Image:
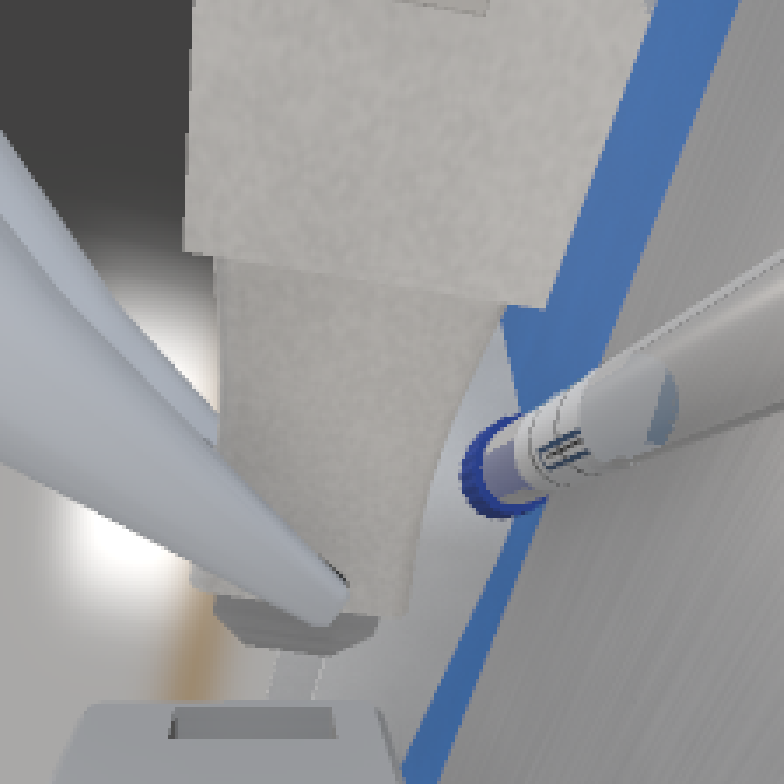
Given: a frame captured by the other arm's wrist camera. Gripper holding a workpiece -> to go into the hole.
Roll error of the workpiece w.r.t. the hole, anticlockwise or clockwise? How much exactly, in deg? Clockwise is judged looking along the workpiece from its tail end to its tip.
2.3 degrees clockwise
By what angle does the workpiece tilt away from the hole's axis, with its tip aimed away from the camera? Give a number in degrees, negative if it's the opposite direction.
+24.8
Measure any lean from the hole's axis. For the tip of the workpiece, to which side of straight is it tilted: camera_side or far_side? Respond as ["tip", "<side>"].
["tip", "far_side"]
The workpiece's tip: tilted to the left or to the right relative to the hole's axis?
left
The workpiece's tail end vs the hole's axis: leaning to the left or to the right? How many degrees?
7.6 degrees right
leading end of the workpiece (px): (288, 638)
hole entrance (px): (252, 722)
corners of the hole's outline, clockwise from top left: (175, 707), (331, 706), (337, 738), (168, 739)
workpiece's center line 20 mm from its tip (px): (320, 472)
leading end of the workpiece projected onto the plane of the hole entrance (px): (287, 719)
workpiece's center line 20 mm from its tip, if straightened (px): (291, 439)
